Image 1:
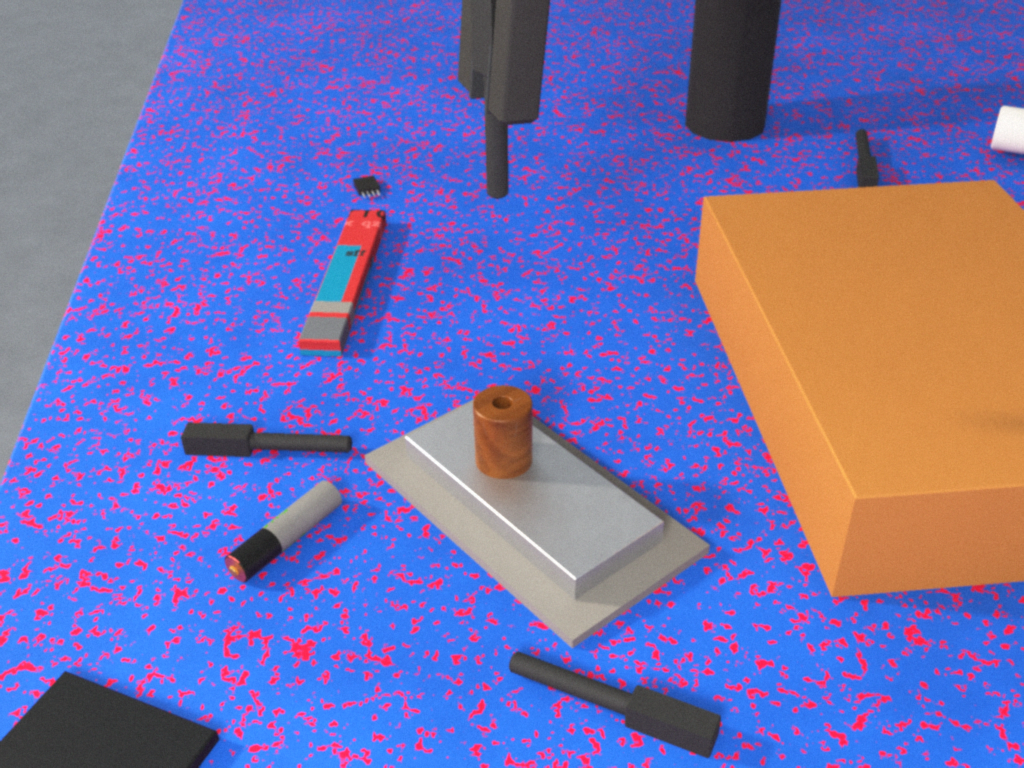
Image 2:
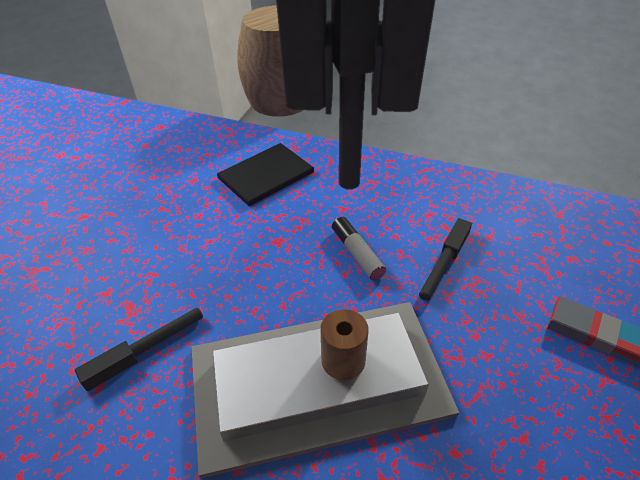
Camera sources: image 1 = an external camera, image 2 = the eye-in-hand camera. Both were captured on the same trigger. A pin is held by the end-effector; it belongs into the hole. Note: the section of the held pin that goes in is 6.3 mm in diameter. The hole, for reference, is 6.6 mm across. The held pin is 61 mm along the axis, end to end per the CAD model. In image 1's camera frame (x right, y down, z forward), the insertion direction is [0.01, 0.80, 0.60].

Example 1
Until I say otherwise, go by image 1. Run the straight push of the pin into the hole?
Yes. It's lined up and straight, so guide it straight in.

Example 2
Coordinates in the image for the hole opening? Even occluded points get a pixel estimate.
[502, 402]

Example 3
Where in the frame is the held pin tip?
[497, 194]

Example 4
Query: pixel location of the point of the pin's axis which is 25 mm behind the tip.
[496, 112]

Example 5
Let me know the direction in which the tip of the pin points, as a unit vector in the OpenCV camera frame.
[0.01, 0.80, 0.60]

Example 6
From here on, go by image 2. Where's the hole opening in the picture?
[344, 328]

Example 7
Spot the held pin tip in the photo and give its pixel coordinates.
[349, 184]

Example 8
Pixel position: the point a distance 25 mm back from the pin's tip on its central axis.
[351, 109]

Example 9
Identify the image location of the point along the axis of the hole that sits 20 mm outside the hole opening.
[345, 298]

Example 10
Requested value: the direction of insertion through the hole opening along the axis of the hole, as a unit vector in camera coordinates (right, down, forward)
[0.02, 0.69, 0.72]

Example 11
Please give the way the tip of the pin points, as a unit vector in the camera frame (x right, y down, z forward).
[0.02, 0.69, 0.72]

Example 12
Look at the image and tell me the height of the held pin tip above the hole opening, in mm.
75.9

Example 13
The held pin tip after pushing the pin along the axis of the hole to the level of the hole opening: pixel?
[344, 328]

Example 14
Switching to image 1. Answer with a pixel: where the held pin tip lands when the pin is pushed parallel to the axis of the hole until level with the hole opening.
[502, 402]
